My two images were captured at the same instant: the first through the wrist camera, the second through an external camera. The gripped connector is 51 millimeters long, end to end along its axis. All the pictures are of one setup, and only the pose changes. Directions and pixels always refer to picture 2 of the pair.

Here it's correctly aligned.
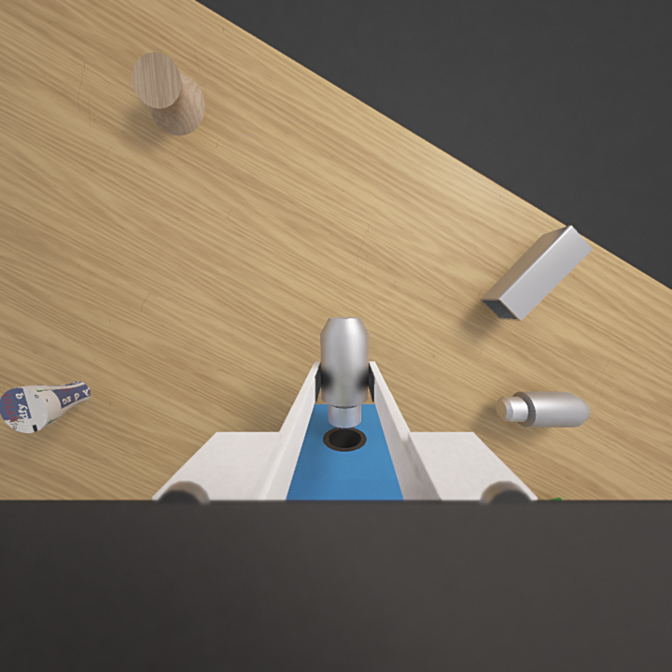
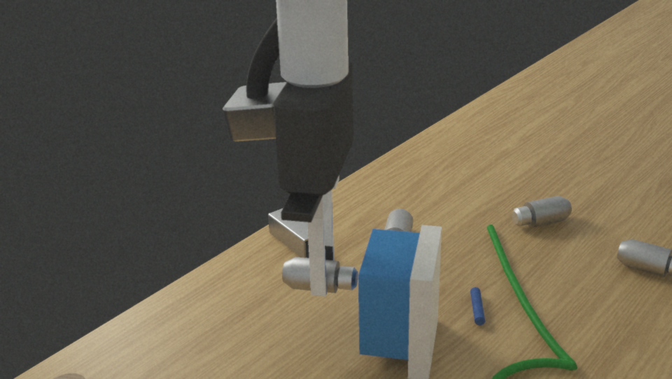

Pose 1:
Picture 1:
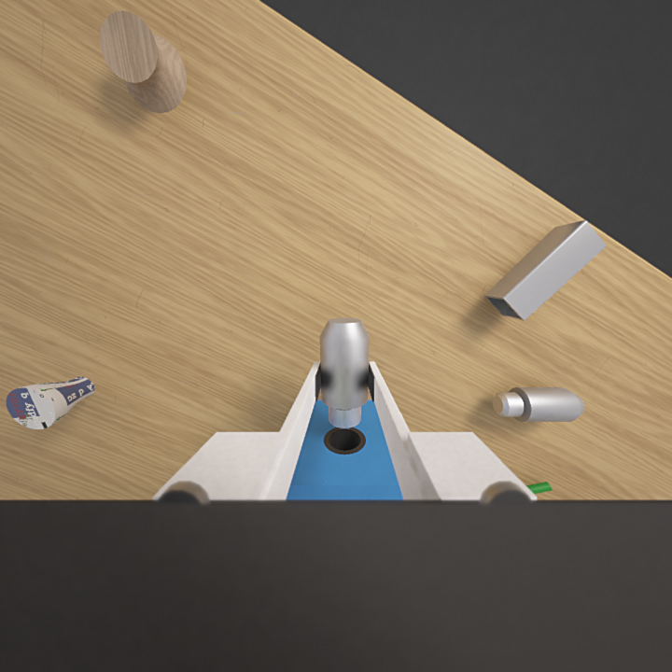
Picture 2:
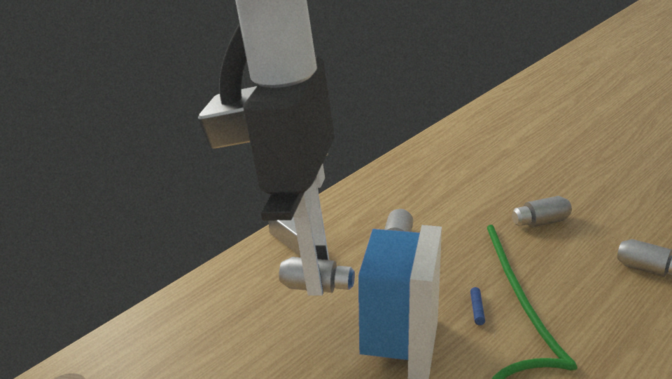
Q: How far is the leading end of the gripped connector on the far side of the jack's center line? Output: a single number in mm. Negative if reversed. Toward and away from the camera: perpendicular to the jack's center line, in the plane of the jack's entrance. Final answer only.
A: 0.0
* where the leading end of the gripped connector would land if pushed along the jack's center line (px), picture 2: [367, 280]
